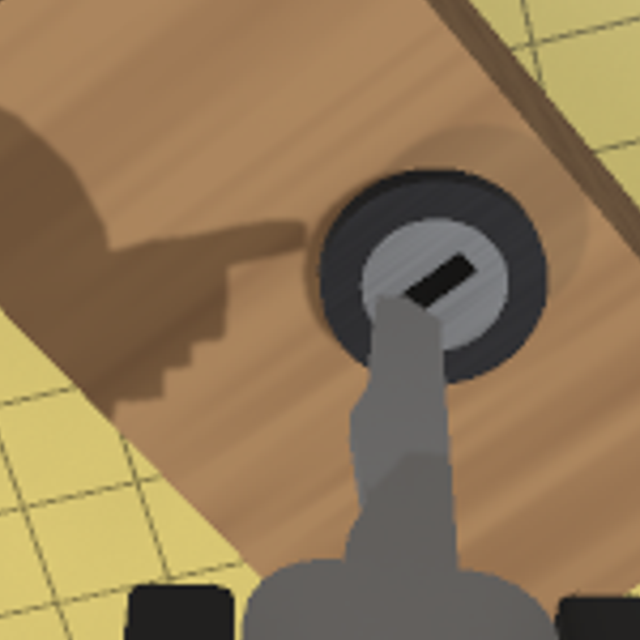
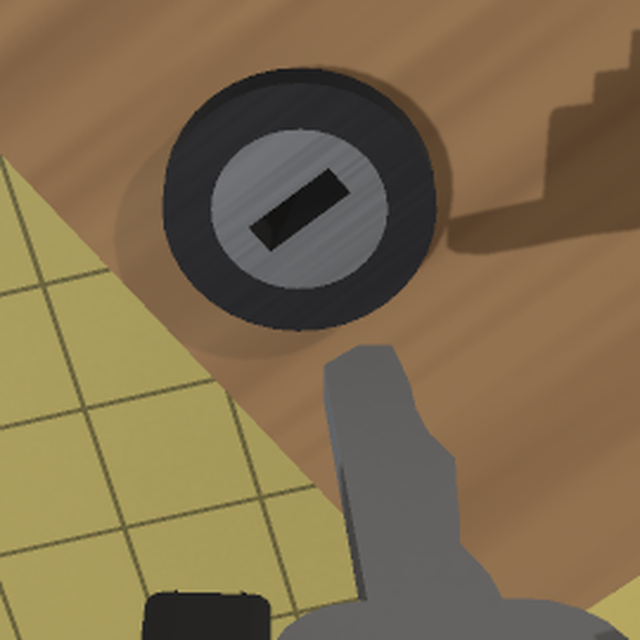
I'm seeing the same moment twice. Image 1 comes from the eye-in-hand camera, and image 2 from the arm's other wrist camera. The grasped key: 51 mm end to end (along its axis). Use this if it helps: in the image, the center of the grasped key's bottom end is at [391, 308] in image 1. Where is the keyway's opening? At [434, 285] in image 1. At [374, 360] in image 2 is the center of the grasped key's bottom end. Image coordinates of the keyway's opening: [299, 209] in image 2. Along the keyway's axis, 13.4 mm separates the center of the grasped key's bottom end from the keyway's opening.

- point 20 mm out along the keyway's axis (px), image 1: [462, 405]
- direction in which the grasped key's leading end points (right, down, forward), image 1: [0.07, -0.37, 0.93]
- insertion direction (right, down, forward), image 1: [0.00, -0.28, 0.96]
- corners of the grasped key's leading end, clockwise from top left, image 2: [358, 344], [391, 344], [390, 376], [357, 377]
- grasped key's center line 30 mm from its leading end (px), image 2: [435, 612]
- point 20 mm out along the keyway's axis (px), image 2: [299, 348]
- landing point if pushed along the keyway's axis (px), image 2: [367, 268]
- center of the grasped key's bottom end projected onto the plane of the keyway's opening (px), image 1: [378, 237]

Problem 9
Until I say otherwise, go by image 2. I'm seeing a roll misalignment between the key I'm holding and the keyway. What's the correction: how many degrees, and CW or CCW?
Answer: 41° CCW

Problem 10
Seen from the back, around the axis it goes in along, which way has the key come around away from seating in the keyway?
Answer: Clockwise

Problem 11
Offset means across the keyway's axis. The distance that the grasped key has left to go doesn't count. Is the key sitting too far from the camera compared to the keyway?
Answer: Yes

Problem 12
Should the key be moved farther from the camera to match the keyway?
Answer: No

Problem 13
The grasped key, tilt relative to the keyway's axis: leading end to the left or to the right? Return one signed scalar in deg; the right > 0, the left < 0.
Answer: -4

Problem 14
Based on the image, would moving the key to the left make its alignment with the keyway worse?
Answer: No

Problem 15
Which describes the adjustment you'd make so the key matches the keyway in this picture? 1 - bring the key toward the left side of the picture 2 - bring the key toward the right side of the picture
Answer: 1

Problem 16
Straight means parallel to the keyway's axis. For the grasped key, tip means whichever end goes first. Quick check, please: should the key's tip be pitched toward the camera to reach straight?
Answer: Yes
